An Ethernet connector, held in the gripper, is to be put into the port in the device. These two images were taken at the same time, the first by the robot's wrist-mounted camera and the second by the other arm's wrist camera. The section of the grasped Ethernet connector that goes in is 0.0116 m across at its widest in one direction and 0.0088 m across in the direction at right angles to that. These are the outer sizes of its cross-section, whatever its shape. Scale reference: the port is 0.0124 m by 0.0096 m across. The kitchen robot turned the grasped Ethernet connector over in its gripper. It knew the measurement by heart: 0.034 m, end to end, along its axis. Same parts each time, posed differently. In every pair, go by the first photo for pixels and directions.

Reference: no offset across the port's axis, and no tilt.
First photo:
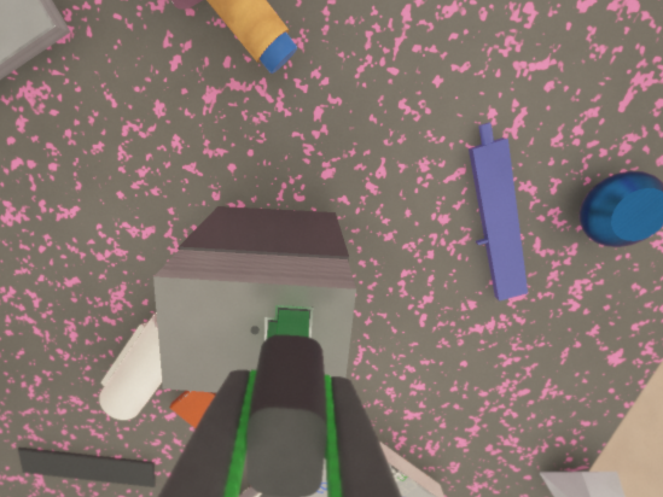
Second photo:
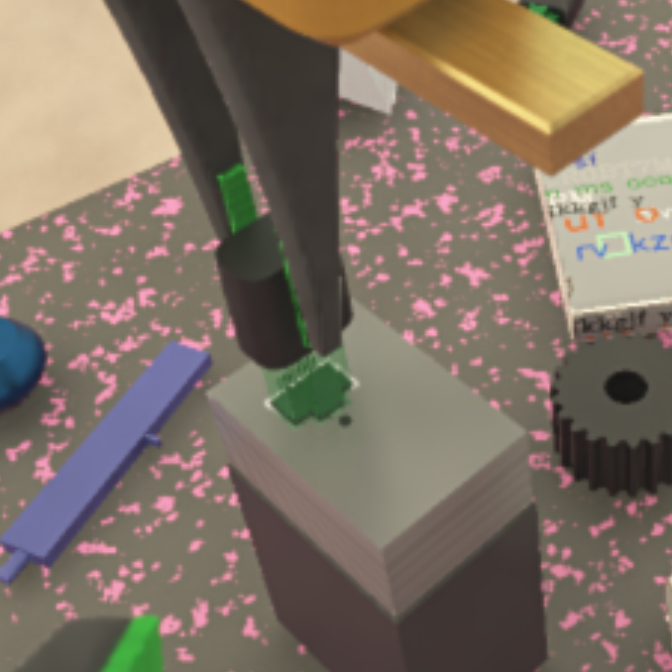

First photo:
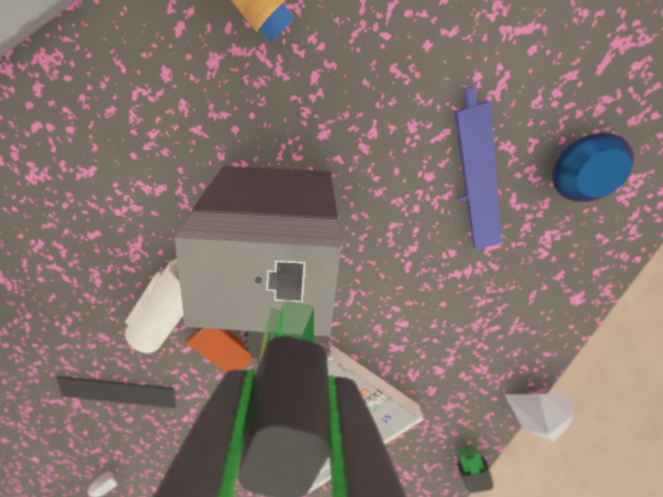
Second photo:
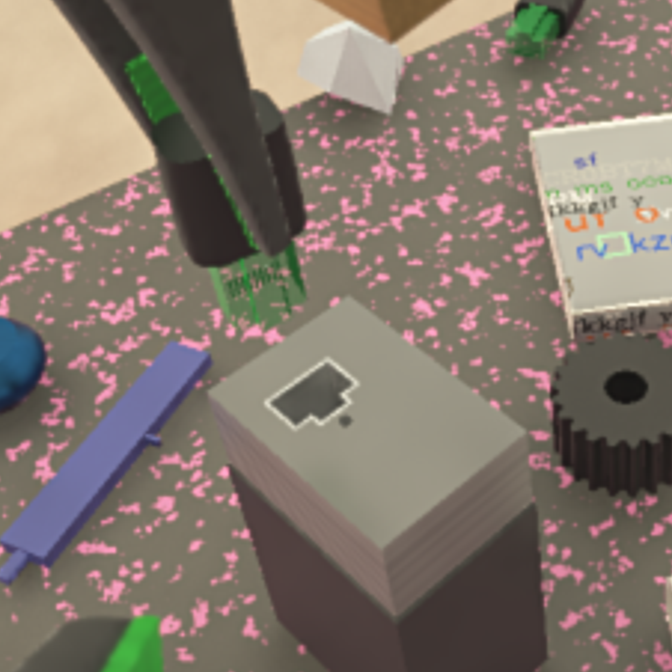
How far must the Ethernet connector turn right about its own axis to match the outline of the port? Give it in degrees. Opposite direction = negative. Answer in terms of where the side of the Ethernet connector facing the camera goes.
-14
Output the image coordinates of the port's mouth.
x=289, y=281
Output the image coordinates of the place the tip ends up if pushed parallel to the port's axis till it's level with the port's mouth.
x=295, y=271
